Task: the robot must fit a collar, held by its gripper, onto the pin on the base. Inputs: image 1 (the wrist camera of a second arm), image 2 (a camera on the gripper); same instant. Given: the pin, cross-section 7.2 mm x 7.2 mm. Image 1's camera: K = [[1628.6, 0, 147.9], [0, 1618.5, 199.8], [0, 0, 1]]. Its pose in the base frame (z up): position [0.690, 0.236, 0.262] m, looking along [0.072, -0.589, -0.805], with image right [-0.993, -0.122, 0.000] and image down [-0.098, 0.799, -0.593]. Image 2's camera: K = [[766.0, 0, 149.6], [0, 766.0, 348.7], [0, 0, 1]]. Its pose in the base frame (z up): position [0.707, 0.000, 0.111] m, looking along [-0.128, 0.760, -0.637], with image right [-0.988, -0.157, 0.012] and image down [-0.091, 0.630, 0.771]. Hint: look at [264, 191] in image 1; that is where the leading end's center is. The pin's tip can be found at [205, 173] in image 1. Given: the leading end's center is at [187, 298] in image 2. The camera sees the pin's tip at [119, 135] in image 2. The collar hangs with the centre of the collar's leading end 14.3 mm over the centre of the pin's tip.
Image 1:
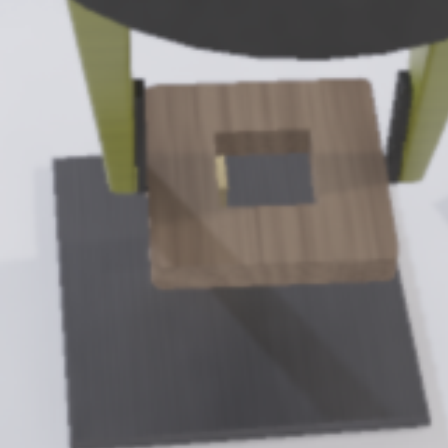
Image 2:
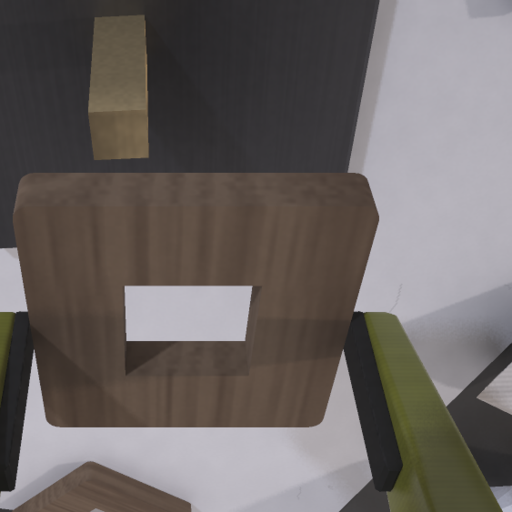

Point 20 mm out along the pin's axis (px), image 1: [209, 102]
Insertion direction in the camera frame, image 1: [0.00, 0.59, 0.81]
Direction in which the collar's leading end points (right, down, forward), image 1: [0.01, 0.63, 0.78]
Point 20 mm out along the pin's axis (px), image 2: [116, 242]
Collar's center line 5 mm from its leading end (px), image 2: [189, 326]
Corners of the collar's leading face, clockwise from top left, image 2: [17, 171], [371, 171], [314, 393], [51, 393]
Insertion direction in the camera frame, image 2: [-0.01, -0.77, 0.64]
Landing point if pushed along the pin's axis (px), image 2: [183, 225]
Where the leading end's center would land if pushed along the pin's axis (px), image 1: [260, 239]

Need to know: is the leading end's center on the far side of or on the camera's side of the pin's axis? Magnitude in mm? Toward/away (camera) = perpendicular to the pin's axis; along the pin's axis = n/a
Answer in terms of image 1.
Camera's side, 14 mm

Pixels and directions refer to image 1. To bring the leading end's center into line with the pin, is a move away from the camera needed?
Yes

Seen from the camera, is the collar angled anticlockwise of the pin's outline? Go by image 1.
No

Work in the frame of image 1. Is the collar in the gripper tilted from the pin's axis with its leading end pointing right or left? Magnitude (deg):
Right, 1 deg

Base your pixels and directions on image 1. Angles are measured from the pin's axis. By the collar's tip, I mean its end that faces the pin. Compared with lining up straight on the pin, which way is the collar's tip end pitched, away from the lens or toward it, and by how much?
Toward the lens, 2°

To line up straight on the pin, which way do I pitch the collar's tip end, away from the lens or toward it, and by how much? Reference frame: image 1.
Away from the lens, 2°
